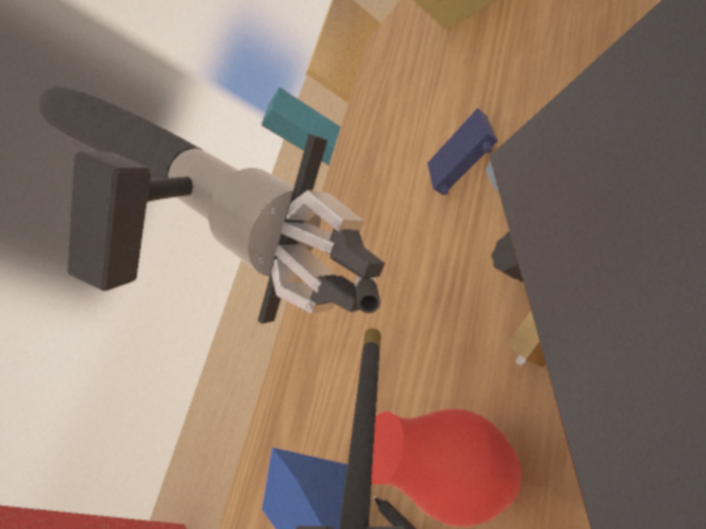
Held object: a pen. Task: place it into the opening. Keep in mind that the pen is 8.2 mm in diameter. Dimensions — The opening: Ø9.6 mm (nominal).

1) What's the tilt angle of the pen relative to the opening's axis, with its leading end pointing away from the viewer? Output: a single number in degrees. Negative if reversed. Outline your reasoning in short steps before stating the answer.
If it were straight, the pen would be seen about 29° from end-on
It's seen about 32° from end-on
Its back end leans 32 - 29 = 3° away from the viewer, so its leading end points toward the viewer
=> -3
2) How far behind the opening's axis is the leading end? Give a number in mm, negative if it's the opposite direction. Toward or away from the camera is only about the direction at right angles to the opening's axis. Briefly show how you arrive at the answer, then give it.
Leading end at (372, 334), opening at (369, 302)
Gap along the axis ≈ 27.7 mm
Pushed straight in, it lands at (368, 309)
Its miss has a component of 6.6 px away from the viewer
Scale that way ≈ 1.64 px/mm
Offset = 6.6 / 1.64 = 4.0 mm
=> 4.0
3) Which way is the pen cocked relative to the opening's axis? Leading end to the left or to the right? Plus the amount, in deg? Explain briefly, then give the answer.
Leading end at (372, 334)
50 mm back along its center line: (366, 403)
If it were straight, that would be at (382, 398)
The difference has a component of 17.3 px to the left
At about 2.61 px/mm, that's 17.3 / 2.61 = 6.6 mm
Its back end leans asin(6.6 / 50) = 8° that way, so its leading end points to the right
=> 8 degrees right
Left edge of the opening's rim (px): (360, 304)
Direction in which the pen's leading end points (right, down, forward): [0.08, -0.48, 0.87]
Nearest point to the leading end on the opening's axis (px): (372, 326)
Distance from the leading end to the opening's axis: 4.1 mm
